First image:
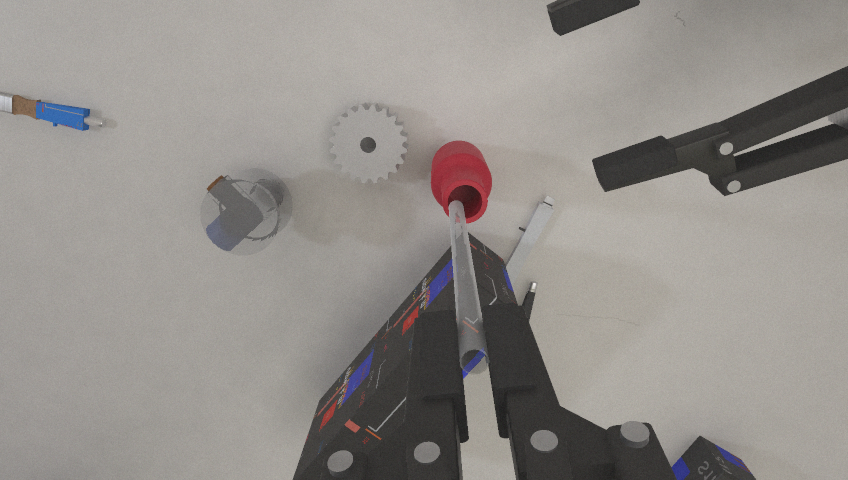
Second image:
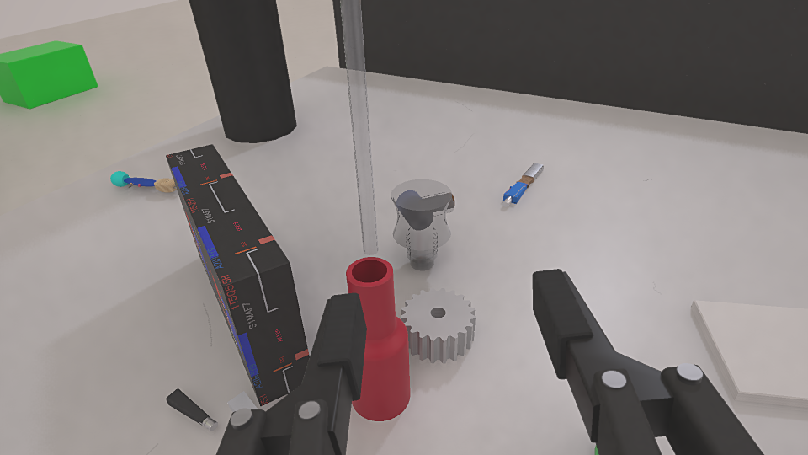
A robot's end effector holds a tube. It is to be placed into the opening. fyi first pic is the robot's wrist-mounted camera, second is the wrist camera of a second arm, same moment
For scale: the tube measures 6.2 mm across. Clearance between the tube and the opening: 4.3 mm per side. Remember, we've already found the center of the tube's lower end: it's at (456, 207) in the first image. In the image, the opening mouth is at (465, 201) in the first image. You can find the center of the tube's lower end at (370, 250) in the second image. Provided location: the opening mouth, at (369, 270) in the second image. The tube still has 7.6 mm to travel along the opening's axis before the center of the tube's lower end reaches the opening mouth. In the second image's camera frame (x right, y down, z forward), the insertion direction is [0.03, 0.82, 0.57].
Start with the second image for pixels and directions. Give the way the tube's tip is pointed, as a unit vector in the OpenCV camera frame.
[0.03, 0.82, 0.57]
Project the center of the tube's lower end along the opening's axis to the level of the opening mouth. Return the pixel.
(372, 264)
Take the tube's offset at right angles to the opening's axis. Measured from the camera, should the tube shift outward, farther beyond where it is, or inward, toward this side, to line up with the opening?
Inward
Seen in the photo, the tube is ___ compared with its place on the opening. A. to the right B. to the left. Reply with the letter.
A
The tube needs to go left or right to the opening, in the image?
Left
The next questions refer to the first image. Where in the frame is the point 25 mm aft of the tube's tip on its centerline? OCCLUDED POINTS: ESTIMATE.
(457, 223)
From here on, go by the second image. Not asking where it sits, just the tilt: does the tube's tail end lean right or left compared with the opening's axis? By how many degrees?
0.2 deg right
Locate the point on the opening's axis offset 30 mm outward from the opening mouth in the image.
(363, 210)
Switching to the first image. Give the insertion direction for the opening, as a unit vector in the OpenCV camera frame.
[0.03, -0.30, 0.95]
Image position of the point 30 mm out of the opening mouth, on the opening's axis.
(468, 220)
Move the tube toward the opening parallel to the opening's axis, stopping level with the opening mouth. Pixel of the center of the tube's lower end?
(455, 203)
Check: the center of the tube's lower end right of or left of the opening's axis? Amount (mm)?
4.1 mm left
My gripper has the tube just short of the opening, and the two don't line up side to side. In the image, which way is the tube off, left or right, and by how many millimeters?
Left, 4.1 mm
